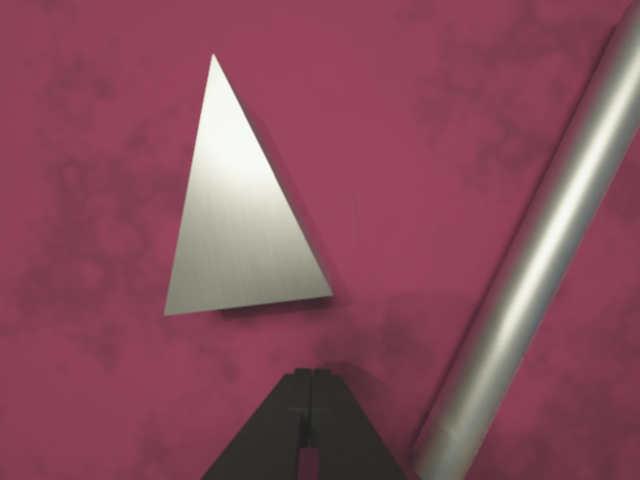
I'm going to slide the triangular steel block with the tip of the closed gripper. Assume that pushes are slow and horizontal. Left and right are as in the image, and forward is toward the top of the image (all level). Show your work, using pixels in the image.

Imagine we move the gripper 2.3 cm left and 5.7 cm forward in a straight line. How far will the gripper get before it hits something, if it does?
Path of the gripper's tip: [312, 383] to [244, 221]
Height above the table: 3.9 cm to 3.9 cm
After 2.5 cm, a finger hits the triangular steel block at [264, 303].
Answer: About 2.5 cm
